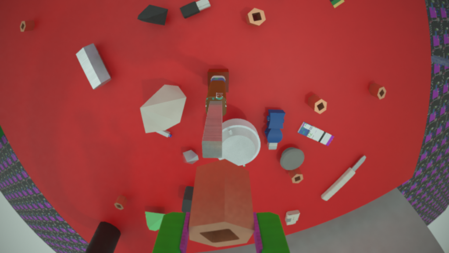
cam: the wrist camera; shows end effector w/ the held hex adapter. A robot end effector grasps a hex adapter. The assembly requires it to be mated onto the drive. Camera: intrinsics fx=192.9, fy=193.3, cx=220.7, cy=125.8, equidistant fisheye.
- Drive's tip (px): (212, 149)
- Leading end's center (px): (221, 177)
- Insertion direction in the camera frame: [0.00, -0.43, 0.91]
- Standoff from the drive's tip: 21 mm
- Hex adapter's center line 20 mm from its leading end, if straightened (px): (221, 219)
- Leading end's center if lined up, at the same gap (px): (209, 177)
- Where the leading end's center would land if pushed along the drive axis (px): (221, 149)

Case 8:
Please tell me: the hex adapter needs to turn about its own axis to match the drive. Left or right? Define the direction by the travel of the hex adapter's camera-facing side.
Right

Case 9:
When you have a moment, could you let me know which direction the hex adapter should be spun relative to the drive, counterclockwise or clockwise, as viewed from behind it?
Clockwise

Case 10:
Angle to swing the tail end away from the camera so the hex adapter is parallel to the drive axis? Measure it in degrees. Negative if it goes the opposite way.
-11
